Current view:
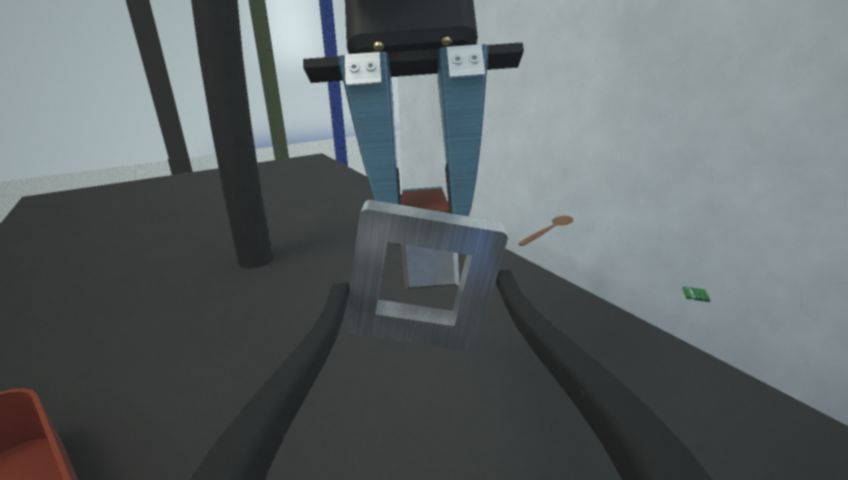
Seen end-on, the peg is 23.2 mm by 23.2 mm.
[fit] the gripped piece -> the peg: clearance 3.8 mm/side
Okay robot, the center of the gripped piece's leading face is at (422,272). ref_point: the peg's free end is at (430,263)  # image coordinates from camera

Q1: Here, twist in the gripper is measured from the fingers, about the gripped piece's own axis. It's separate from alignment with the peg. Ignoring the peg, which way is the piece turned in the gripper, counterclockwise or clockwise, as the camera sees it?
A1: It's turned clockwise in the gripper.
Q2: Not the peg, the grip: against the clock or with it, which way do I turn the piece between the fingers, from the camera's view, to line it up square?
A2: against
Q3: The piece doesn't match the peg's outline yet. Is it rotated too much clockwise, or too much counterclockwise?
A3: It's rotated too much clockwise.
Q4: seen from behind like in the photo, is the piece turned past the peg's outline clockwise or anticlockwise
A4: clockwise
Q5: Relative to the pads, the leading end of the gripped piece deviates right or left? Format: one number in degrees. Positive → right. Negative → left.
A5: 1.9
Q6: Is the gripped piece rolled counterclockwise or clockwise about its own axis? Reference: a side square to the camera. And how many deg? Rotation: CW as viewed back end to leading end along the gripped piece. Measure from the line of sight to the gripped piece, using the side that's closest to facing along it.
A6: clockwise, 11.0°
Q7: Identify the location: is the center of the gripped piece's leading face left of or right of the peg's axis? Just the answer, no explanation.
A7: left
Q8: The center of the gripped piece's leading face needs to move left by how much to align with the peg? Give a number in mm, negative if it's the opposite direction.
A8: -3.7
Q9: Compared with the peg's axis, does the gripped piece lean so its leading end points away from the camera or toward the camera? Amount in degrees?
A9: toward, 6.6°
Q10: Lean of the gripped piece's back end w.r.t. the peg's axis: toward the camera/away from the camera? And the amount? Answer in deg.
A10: away, 6.6°
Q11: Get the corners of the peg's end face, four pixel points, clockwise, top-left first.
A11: (405,243), (452,240), (454,283), (409,287)
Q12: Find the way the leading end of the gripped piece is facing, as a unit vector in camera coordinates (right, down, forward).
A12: [0.00, -0.39, 0.92]
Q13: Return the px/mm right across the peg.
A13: 2.4
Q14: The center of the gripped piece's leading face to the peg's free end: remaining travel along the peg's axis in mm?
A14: 8.9 mm
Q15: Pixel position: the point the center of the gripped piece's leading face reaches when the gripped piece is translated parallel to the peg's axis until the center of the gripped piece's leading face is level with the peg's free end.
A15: (421,264)
